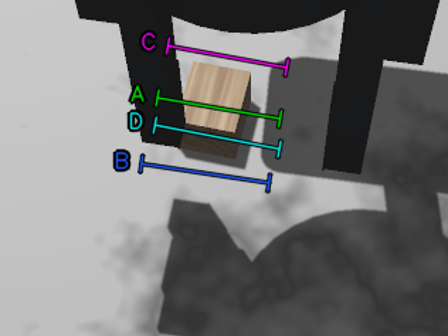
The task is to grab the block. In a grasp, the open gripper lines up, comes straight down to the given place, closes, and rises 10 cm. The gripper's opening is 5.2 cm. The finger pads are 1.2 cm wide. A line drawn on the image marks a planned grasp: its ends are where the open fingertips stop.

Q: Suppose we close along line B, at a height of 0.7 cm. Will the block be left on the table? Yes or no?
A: Yes
